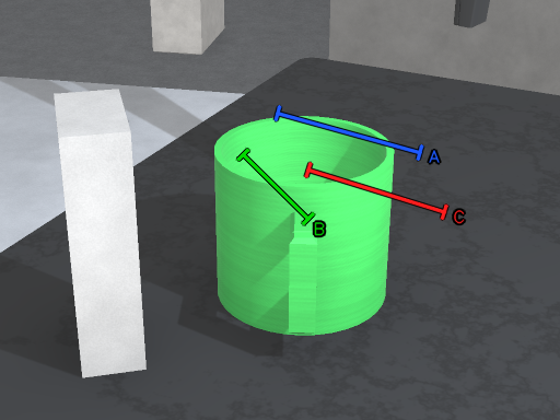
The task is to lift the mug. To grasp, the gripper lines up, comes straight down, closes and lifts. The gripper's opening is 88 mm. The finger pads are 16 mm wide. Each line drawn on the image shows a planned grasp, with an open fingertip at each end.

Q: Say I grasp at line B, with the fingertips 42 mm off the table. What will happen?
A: It's held firmly, and lifts cleanly.
